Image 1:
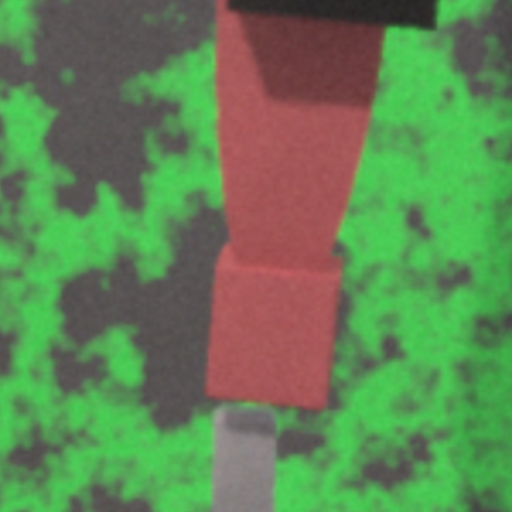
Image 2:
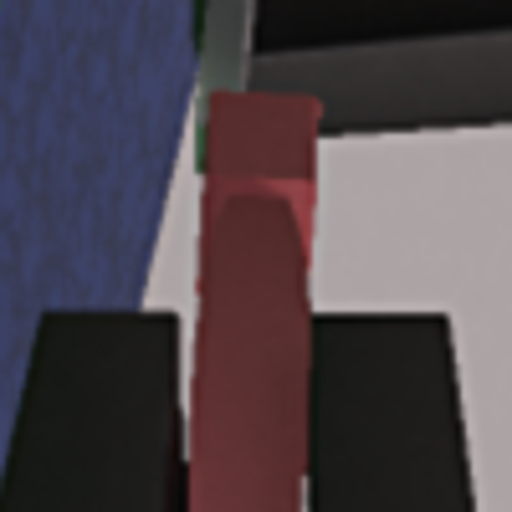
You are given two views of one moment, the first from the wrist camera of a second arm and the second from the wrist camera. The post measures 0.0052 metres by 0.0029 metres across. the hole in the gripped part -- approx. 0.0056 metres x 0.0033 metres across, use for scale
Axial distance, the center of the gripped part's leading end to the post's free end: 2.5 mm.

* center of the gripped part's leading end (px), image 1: [268, 390]
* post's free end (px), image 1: [244, 408]
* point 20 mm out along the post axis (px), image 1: [246, 167]
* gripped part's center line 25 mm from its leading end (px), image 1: [298, 81]
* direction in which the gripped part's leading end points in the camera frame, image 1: [-0.10, 0.93, 0.35]
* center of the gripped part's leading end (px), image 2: [259, 151]
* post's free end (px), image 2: [215, 152]
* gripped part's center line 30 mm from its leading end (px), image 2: [247, 423]
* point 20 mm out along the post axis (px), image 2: [195, 341]
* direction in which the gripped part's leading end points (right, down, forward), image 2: [0.00, -0.53, 0.85]
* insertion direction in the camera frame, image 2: [0.02, -0.60, 0.80]
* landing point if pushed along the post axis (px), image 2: [261, 129]
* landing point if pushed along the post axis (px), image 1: [268, 420]
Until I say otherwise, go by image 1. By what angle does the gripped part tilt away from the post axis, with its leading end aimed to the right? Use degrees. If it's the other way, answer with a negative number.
-5
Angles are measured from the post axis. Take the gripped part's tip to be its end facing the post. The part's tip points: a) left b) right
a
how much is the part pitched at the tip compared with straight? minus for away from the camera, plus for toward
-2°
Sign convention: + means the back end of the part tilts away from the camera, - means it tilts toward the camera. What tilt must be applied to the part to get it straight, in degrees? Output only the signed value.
+2
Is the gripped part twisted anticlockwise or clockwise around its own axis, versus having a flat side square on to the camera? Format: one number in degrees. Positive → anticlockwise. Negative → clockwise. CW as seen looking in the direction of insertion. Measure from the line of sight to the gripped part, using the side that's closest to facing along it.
-3
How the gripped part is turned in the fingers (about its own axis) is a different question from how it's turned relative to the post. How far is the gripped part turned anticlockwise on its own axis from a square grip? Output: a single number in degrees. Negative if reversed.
-4
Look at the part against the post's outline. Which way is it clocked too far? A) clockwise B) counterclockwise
A
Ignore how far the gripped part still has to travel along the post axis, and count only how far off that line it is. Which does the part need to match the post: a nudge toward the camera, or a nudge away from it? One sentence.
It needs a nudge away from the camera.
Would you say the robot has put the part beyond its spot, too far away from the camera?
No
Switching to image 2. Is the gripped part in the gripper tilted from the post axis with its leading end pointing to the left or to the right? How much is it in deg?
left, 1°
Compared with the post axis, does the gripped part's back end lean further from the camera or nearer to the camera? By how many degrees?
nearer, 5°
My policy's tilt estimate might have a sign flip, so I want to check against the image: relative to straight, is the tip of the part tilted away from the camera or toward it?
The tip is tilted away from the camera.
